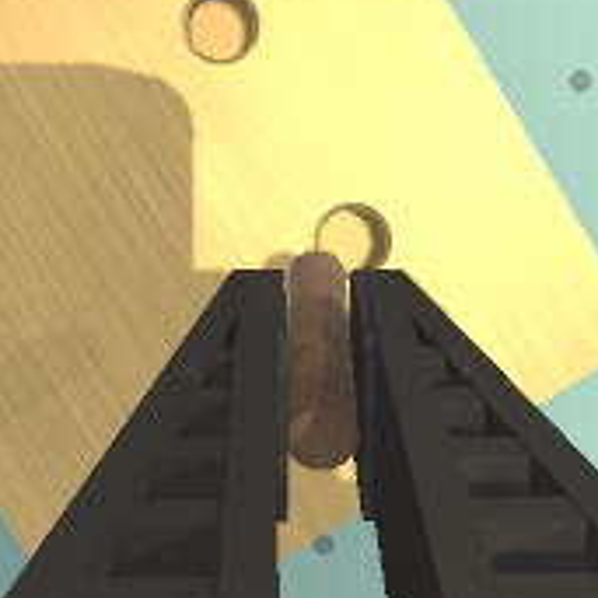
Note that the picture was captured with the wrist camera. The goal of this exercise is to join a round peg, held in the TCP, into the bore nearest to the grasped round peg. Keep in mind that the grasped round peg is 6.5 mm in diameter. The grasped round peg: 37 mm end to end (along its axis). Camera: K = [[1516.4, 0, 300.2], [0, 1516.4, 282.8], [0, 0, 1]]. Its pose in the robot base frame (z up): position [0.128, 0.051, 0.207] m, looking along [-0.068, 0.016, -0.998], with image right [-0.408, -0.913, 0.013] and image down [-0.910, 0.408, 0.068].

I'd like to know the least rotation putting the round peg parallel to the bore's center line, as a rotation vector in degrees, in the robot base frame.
[9, 19, 0]
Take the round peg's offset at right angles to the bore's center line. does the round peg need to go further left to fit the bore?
no
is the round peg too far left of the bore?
yes
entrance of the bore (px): [352, 241]
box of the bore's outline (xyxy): [319, 208, 385, 274]
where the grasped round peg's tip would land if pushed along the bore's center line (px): [313, 263]
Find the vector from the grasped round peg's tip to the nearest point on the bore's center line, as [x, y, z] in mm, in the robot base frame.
[0.4, -5.7, 0.0]
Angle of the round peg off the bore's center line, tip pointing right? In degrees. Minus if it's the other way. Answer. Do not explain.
0.5
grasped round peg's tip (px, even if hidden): [316, 273]
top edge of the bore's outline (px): [352, 208]
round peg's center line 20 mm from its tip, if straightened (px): [321, 285]
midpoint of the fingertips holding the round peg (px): [317, 351]
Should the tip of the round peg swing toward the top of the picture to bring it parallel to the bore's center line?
no
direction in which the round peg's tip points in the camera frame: [0.00, -0.42, 0.91]
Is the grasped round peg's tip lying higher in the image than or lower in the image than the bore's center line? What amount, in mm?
3 mm lower
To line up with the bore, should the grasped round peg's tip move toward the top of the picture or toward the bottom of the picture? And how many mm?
3 mm up
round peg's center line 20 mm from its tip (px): [319, 355]
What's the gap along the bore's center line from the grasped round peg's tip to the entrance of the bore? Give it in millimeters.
Unclear when looking along the axis: probably 16 to 36 mm. A look from the side would help.
